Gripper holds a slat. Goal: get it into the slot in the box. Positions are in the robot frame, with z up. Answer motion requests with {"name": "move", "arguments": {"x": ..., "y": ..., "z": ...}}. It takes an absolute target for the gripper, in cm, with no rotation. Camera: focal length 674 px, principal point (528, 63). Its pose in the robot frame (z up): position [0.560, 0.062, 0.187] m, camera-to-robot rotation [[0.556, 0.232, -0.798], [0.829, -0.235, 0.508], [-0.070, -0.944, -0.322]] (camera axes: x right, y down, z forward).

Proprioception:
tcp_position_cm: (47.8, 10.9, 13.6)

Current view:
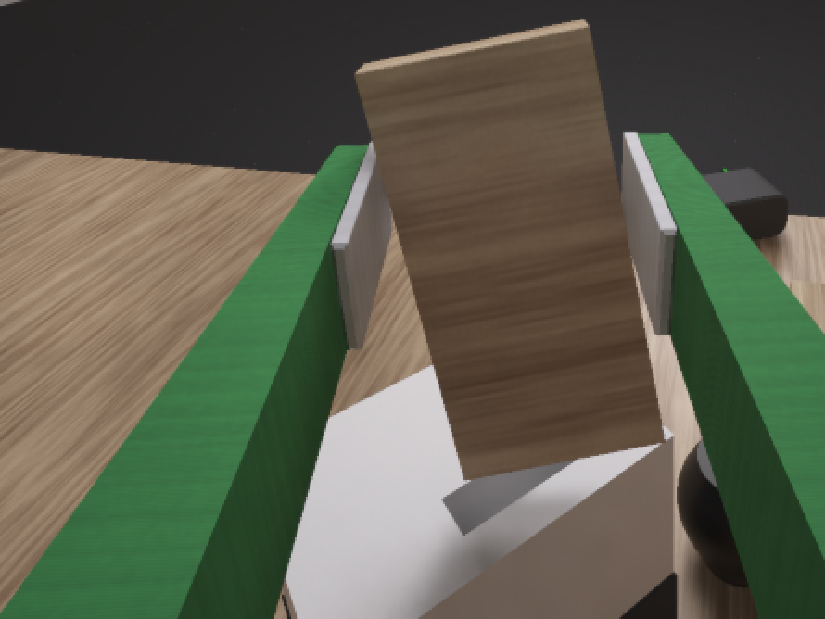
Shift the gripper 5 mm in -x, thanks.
{"name": "move", "arguments": {"x": 47.3, "y": 10.9, "z": 13.6}}
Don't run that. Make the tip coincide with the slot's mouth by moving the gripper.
{"name": "move", "arguments": {"x": 47.1, "y": 10.8, "z": 12.7}}
